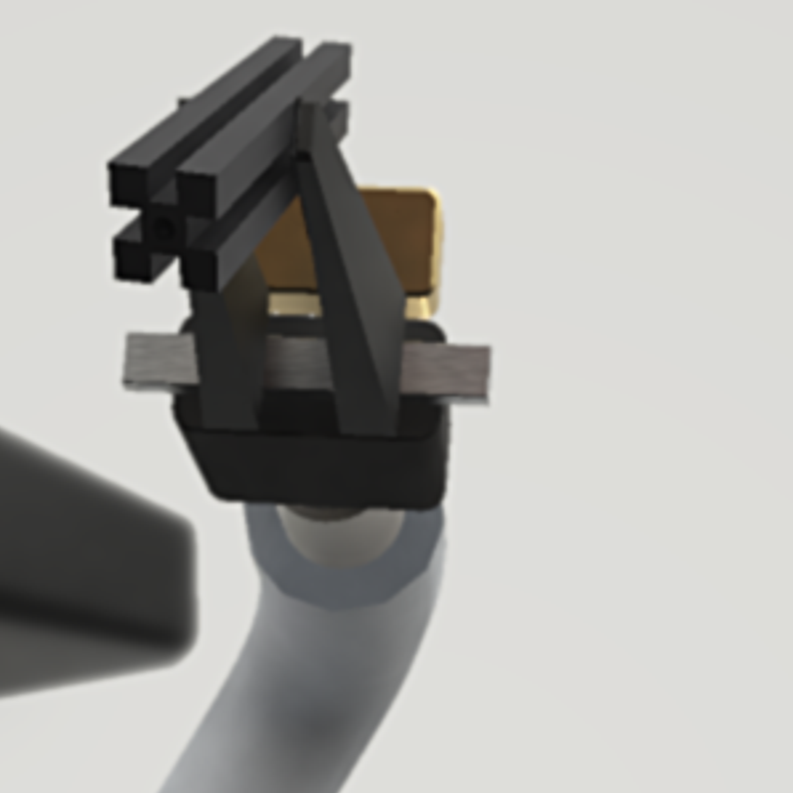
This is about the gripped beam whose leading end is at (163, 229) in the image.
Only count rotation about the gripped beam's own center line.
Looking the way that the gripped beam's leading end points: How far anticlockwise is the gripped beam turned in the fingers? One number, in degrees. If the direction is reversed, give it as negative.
4
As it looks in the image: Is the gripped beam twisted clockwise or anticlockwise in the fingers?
clockwise
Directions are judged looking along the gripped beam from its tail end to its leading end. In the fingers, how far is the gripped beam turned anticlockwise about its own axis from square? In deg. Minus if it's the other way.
4
